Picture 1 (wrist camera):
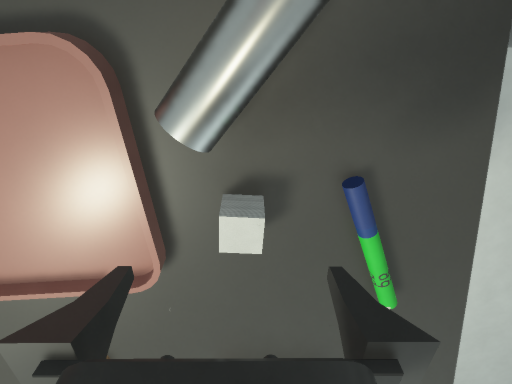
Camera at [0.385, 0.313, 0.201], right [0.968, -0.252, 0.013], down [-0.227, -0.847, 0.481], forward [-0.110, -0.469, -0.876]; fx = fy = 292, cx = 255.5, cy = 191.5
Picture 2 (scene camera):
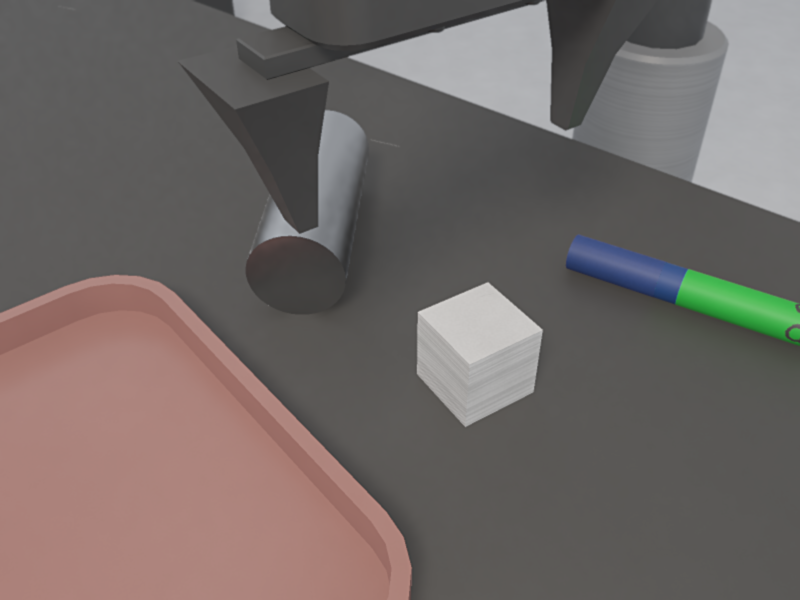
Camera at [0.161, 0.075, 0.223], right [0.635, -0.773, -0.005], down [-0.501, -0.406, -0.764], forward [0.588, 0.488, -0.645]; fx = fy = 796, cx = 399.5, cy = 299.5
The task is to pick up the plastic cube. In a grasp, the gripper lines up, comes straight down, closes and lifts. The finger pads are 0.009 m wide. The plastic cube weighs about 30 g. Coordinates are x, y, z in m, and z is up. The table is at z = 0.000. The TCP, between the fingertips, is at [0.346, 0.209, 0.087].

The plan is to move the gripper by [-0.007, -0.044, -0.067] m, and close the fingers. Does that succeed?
No

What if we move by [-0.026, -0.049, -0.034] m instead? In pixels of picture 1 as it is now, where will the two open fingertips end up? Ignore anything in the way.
[147, 293] and [290, 293]

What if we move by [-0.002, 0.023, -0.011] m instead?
[117, 224] and [313, 225]
